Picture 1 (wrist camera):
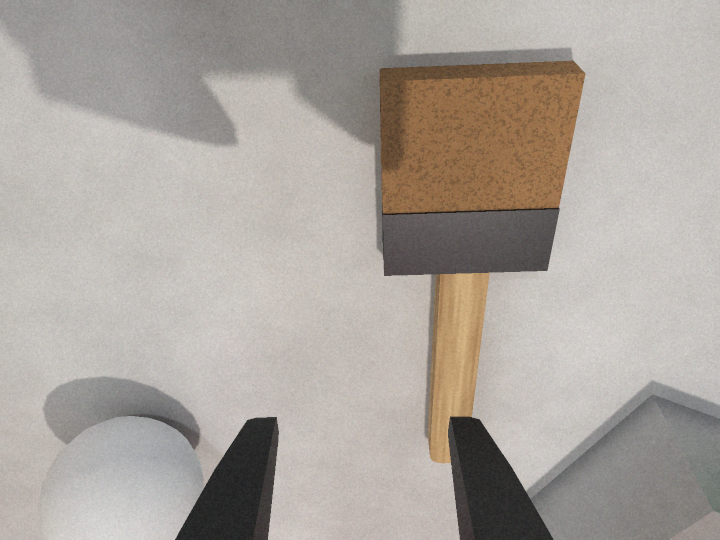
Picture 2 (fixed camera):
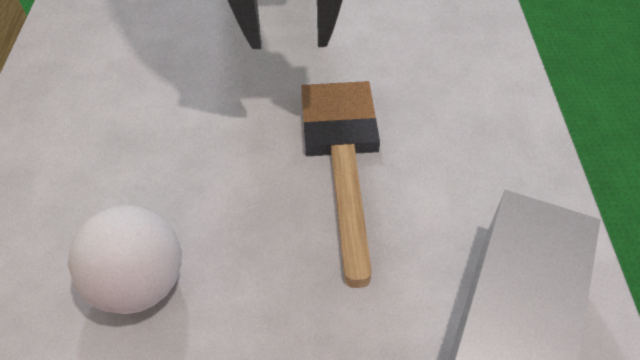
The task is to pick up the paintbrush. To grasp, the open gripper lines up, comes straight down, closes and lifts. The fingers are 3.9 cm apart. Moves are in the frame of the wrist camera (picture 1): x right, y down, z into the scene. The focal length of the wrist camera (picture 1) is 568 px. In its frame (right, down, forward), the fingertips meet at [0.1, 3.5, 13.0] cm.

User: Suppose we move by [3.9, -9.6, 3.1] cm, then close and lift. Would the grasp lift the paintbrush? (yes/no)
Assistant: no
